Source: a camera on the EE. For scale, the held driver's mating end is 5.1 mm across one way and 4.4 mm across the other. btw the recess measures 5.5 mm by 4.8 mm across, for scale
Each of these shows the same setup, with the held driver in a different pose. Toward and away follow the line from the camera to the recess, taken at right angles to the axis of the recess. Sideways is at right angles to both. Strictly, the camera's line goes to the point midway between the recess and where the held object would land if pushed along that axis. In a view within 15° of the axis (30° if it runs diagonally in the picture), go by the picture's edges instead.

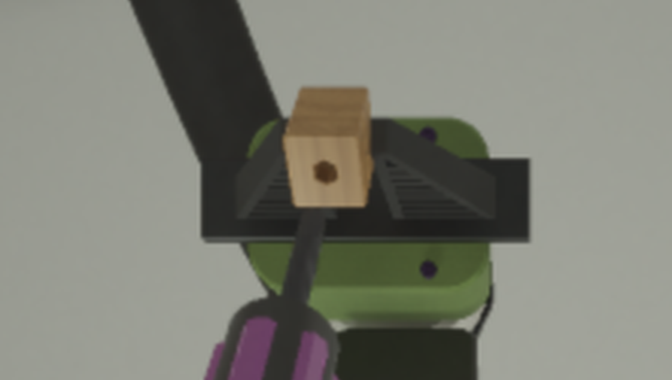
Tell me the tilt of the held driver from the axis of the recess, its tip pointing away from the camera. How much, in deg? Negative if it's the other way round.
0

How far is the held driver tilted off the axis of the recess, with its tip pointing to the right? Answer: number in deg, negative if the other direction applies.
0

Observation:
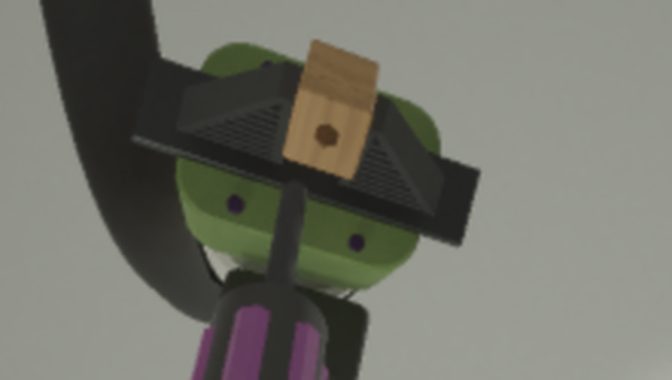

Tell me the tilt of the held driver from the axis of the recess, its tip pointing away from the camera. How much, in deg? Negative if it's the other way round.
-2

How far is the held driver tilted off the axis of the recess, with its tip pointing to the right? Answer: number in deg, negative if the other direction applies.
-2

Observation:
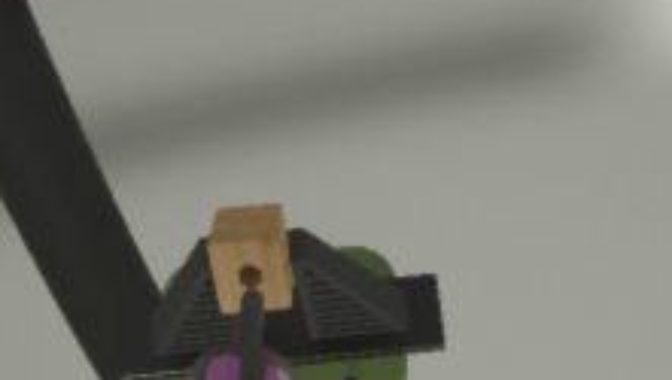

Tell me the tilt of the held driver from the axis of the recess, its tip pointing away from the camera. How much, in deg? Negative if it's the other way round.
0

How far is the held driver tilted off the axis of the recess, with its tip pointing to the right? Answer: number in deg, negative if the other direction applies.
0

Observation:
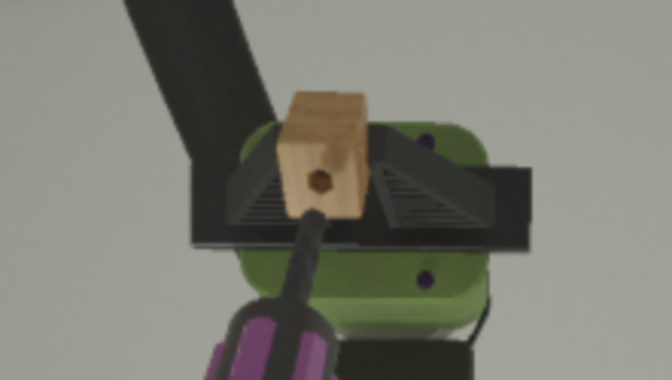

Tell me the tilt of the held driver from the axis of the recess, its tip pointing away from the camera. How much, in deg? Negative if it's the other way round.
0

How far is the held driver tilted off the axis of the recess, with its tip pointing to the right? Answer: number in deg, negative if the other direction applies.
0

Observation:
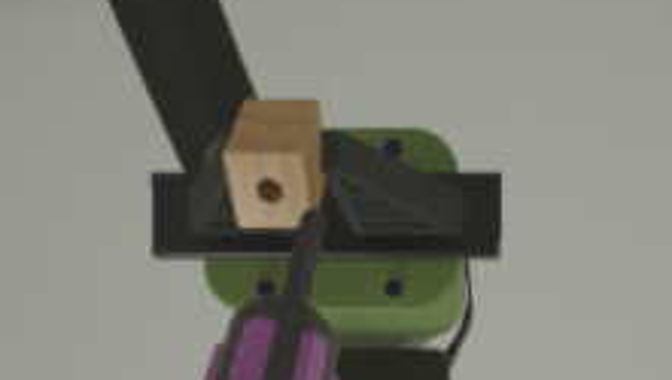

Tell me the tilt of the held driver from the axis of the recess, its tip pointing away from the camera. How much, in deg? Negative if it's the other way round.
0

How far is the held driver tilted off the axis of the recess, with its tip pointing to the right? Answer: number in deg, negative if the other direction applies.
0

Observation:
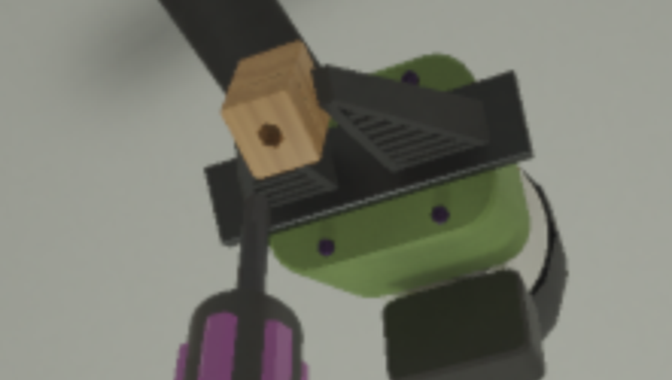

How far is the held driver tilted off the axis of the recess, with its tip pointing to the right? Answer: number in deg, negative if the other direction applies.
-6
